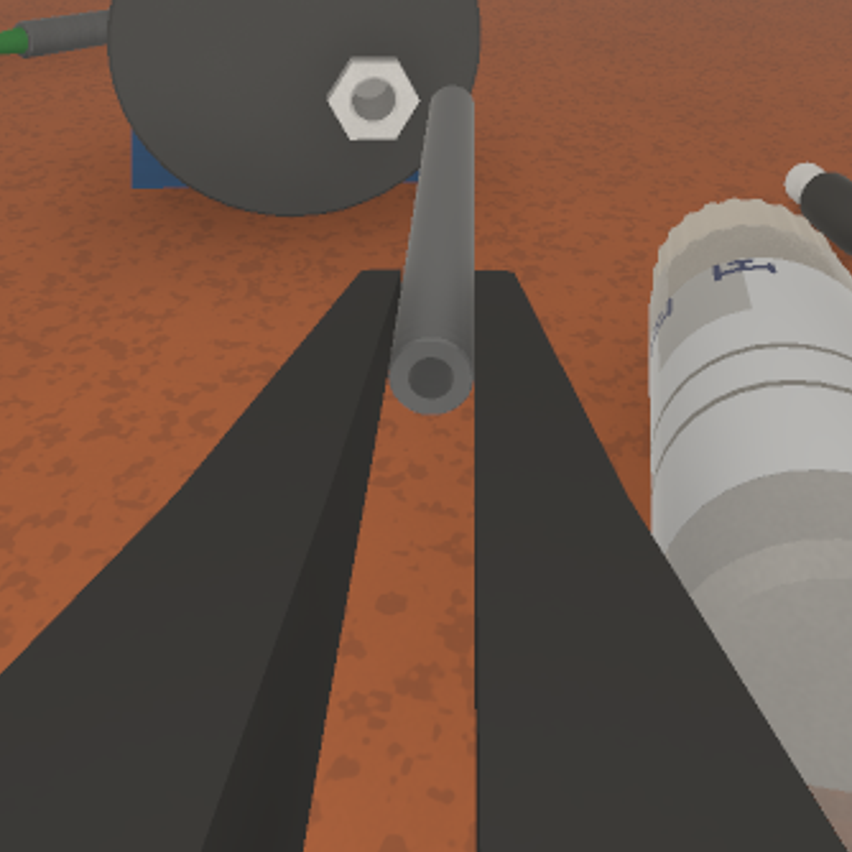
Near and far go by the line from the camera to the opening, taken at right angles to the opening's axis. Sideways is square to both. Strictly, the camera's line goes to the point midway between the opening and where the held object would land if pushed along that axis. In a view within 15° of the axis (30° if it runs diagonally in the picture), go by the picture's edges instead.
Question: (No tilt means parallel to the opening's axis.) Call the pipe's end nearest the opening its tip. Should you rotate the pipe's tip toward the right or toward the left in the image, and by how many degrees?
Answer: Toward the left, 11°
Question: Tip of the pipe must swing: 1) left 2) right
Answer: 1
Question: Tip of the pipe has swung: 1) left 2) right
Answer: 2
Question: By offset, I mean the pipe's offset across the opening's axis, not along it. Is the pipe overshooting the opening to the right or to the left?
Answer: right
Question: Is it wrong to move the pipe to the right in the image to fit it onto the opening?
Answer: Yes
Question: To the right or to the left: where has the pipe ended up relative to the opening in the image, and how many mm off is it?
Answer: To the right, 16.2 mm
